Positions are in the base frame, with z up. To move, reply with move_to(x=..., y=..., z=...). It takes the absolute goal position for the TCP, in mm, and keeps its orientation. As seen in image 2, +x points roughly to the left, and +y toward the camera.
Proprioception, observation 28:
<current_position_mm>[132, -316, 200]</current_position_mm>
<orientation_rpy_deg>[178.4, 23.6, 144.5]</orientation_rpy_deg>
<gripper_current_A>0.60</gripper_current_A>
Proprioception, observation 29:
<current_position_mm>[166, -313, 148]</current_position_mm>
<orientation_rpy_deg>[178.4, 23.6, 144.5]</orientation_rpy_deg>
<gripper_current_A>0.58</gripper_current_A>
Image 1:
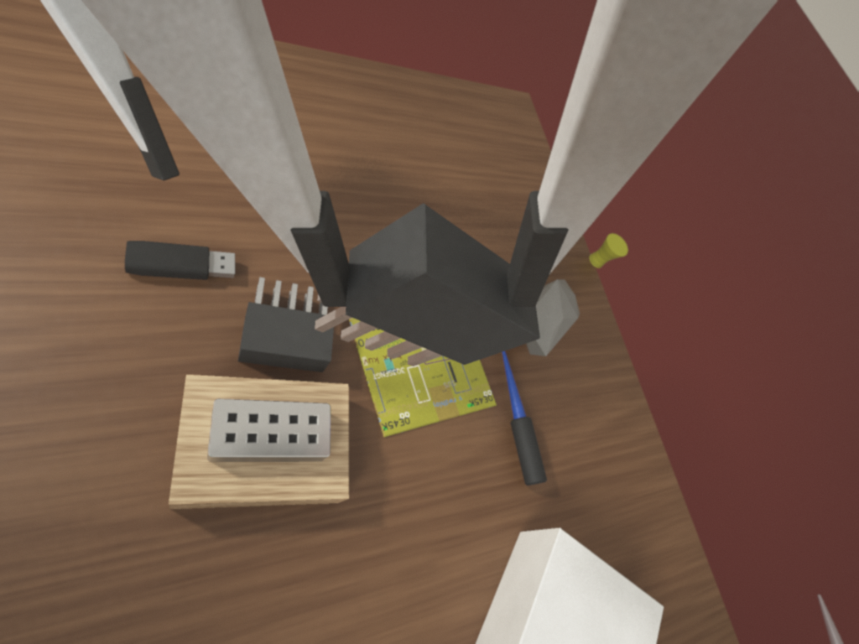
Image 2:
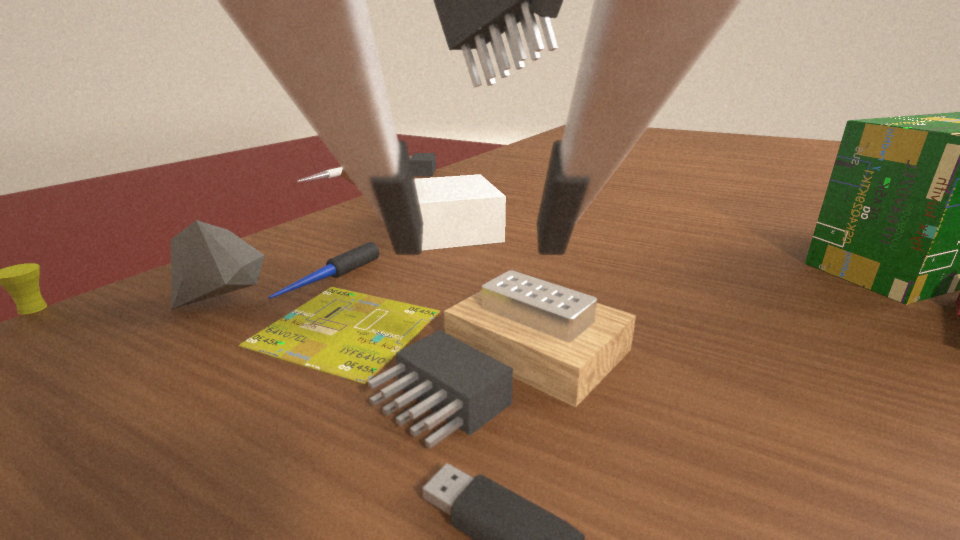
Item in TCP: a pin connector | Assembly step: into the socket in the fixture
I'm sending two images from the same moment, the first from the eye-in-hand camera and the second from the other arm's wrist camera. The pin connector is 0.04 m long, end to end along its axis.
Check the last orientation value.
[178.4, 23.6, 144.5]

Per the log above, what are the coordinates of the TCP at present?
[166, -313, 148]

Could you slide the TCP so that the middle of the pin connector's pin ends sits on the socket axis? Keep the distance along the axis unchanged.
move_to(x=153, y=-312, z=148)

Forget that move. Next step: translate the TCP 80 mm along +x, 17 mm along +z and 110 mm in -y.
move_to(x=246, y=-423, z=165)

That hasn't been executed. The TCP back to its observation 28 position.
move_to(x=132, y=-316, z=200)
